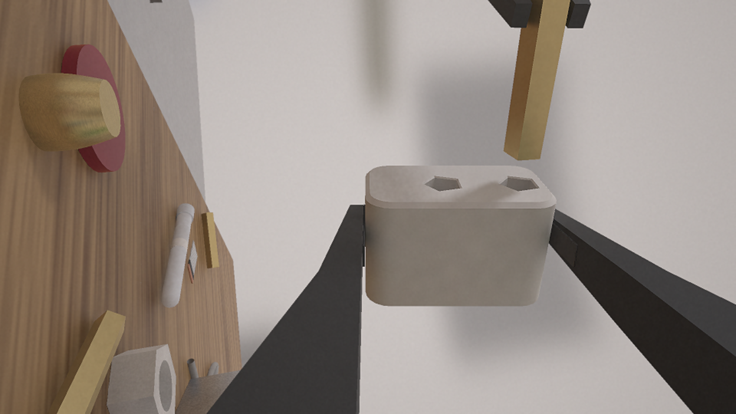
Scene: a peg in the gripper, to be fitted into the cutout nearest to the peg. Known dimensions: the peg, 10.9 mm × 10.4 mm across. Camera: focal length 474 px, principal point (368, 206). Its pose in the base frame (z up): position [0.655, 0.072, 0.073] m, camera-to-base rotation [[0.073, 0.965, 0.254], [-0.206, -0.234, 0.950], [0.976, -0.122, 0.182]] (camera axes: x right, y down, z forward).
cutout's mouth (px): (518, 183)
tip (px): (523, 153)
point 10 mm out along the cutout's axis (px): (523, 152)
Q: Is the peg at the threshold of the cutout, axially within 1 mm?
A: no
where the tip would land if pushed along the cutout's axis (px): (518, 181)
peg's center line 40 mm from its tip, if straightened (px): (544, 9)
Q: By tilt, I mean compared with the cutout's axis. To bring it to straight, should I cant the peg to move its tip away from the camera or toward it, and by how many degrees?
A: Tip toward the camera, 7°
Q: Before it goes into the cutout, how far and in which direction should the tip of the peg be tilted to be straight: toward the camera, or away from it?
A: 7° toward the camera
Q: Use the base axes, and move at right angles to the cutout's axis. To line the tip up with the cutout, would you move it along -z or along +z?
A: -z
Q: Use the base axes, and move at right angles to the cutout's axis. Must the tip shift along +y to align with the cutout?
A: no
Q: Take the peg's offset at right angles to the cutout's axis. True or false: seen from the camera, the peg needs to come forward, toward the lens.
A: True
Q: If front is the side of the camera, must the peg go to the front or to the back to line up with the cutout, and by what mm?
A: To the front, 2 mm.
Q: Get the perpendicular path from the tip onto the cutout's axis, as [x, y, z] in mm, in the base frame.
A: [0.2, -1.3, -0.7]
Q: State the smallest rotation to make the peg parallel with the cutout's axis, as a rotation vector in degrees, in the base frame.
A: [-1, 3, -6]
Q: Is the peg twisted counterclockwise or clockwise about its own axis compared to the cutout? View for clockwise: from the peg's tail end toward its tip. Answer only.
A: clockwise
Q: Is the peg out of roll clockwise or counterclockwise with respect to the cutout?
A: clockwise
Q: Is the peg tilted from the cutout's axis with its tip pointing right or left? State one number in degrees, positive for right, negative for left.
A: -1
